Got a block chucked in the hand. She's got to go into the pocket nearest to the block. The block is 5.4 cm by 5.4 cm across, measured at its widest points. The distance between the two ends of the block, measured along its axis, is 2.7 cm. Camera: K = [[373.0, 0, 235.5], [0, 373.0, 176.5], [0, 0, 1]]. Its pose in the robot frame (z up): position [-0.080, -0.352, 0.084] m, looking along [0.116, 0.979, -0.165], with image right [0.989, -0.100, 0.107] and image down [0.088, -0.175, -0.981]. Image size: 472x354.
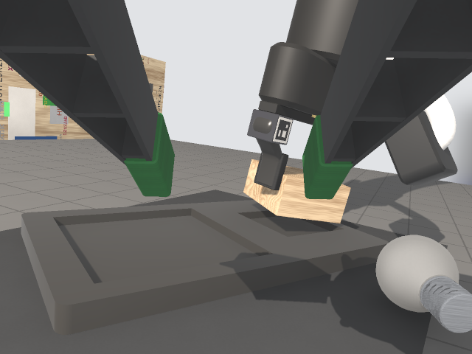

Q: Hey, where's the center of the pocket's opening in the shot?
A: (289, 220)

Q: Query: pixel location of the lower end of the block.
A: (289, 207)

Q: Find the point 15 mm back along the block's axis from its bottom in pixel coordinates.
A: (294, 188)

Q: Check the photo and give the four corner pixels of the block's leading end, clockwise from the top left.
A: (243, 192), (299, 200), (340, 223), (276, 215)

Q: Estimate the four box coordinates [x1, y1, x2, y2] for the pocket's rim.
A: [237, 208, 344, 236]

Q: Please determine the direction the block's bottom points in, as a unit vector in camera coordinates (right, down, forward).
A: [-0.24, 0.96, 0.16]

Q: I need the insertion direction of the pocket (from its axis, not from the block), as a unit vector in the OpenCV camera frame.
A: [-0.11, 0.98, 0.16]

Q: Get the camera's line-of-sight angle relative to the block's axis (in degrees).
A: 78°

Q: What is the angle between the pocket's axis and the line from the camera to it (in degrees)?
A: 75°

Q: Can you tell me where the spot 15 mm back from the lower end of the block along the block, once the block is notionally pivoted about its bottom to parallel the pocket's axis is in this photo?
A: (292, 187)

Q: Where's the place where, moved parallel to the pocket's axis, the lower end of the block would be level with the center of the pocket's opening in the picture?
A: (288, 217)

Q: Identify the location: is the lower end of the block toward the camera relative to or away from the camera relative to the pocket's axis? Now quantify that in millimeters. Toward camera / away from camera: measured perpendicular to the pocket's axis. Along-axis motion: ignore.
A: Unclear from this view: somewhere between 2 mm away and 14 mm away. I'd look again from closer, or from another side.

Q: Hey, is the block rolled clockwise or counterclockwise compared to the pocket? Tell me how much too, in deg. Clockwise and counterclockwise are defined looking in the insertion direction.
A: clockwise, 11°

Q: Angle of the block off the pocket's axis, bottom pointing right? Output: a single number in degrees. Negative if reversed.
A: -8

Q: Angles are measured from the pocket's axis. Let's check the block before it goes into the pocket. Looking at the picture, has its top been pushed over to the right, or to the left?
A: Right

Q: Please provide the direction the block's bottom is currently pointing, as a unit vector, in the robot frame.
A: [-0.13, 0.02, -0.99]

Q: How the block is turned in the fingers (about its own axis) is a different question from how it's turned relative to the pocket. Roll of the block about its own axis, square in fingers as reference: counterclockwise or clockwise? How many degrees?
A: clockwise, 26°

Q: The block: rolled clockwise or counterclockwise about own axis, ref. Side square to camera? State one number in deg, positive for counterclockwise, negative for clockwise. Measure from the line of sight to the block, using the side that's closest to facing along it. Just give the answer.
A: +35

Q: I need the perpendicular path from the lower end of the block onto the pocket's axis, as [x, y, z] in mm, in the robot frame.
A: [-0.6, -7.9, 0.0]

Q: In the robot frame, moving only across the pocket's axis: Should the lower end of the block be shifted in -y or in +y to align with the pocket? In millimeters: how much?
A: -y, 8 mm

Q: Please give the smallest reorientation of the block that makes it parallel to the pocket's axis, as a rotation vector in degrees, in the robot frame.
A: [-1, -8, 0]
